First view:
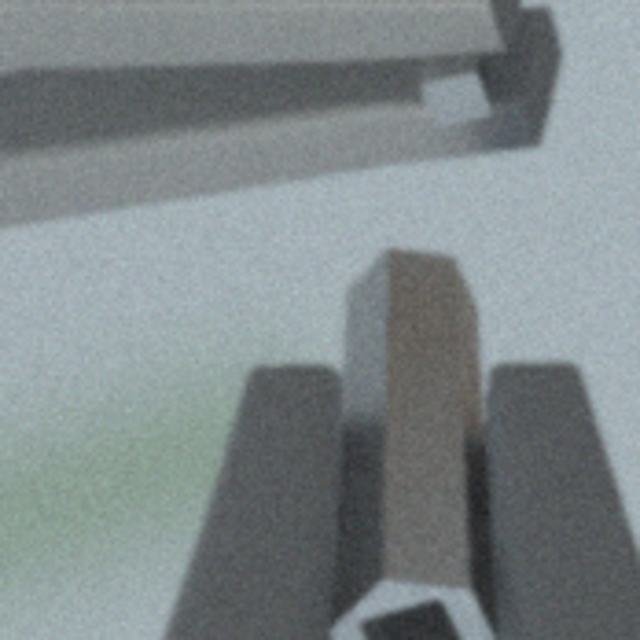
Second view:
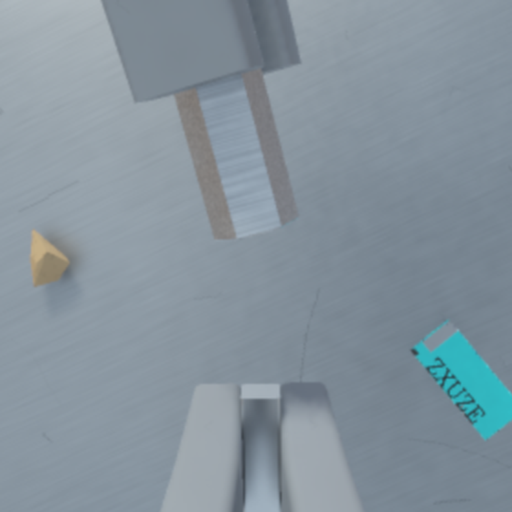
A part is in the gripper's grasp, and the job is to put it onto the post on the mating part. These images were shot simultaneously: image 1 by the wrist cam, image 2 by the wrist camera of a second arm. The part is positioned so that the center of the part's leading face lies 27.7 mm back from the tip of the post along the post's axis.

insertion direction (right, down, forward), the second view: [0.02, 0.95, 0.30]
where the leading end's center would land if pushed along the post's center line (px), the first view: [407, 111]
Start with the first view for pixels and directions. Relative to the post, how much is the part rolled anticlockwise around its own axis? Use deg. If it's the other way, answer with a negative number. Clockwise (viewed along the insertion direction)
+4
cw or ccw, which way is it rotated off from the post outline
ccw
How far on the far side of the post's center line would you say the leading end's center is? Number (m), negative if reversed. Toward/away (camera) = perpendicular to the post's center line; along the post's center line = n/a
+0.0013
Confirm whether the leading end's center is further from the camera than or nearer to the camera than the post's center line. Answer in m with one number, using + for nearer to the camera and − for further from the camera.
-0.0013
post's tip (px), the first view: [456, 100]
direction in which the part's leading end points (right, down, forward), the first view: [-0.02, -0.54, 0.84]
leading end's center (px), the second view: [257, 230]
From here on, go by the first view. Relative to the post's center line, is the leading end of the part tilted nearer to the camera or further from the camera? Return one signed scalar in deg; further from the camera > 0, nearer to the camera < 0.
+15
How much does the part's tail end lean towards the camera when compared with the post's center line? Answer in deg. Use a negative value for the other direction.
+15
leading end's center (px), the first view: [412, 298]
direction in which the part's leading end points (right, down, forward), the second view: [0.26, 0.94, 0.23]
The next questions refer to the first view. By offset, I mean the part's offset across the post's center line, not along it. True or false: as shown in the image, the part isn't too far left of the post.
False
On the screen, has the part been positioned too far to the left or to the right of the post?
It has been positioned too far to the left.
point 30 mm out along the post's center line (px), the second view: [257, 208]
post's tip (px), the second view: [260, 391]
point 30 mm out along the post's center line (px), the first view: [467, 304]
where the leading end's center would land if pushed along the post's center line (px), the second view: [260, 403]
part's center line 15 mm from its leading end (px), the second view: [230, 129]
